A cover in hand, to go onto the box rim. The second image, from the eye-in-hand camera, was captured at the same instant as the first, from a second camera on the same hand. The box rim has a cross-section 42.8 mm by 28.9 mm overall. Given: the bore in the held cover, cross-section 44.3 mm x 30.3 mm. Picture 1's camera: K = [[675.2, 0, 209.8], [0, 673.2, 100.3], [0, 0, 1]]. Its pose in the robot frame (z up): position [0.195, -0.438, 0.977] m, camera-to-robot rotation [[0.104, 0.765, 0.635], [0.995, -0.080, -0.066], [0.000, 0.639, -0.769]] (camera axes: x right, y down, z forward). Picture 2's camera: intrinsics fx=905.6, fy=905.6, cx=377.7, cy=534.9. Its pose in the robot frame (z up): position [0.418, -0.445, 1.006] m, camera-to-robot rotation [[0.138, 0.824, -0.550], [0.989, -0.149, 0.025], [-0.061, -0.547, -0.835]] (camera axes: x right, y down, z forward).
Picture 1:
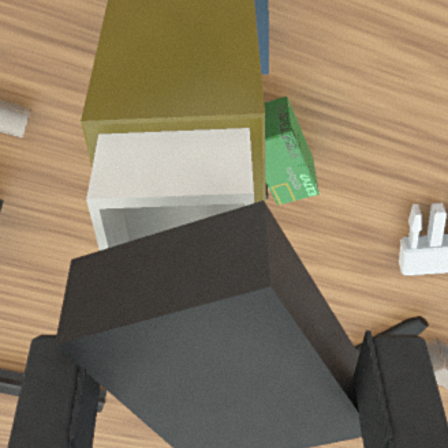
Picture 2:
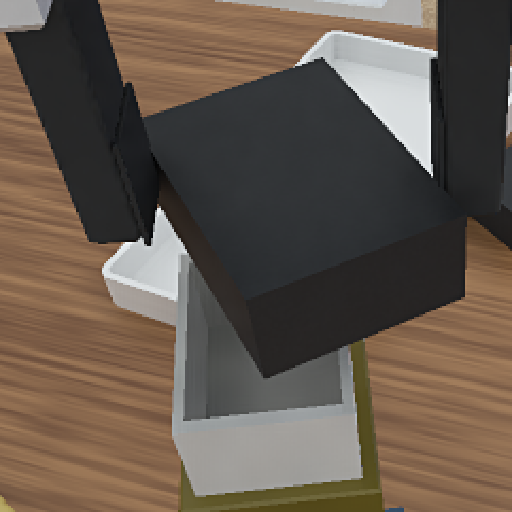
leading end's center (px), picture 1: [226, 308]
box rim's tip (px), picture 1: [180, 271]
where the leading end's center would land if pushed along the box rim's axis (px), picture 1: [225, 254]
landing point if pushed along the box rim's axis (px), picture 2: [311, 303]
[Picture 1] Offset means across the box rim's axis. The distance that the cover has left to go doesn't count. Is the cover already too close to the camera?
Yes
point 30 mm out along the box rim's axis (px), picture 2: [224, 172]
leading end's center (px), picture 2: [302, 248]
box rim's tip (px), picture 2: [260, 328]
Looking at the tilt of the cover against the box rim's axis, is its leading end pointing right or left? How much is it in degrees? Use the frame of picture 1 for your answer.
0°
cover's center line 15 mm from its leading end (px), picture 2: [288, 166]
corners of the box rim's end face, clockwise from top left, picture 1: [86, 199], [253, 193], [256, 330], [121, 334]
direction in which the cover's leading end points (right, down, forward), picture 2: [0.06, 0.55, 0.83]
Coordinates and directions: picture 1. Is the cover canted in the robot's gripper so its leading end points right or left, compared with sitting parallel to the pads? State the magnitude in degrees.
0°
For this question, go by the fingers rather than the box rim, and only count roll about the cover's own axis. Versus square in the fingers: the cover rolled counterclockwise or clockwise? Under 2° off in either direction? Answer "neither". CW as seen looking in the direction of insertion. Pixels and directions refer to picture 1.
counterclockwise
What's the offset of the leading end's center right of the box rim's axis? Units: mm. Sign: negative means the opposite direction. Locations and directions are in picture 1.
8.5
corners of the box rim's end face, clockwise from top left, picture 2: [179, 254], [337, 237], [355, 414], [171, 434]
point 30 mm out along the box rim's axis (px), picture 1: [173, 429]
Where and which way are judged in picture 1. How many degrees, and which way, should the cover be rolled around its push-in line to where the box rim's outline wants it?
22° clockwise.
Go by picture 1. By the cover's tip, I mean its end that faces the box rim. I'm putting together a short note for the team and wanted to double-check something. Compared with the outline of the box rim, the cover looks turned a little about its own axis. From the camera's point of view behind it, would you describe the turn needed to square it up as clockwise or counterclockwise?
Clockwise
